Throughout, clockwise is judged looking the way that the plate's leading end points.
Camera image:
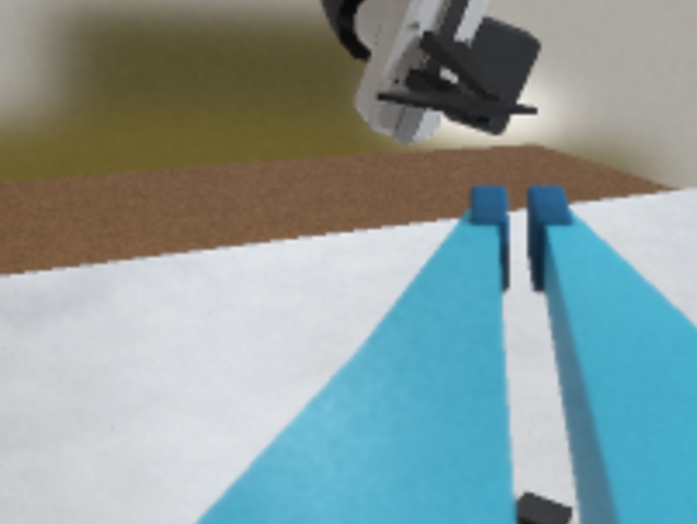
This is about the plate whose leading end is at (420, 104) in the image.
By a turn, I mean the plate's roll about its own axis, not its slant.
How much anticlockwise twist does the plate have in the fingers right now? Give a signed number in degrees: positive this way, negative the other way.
-16
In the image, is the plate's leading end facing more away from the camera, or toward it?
toward
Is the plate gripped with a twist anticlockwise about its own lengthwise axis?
no
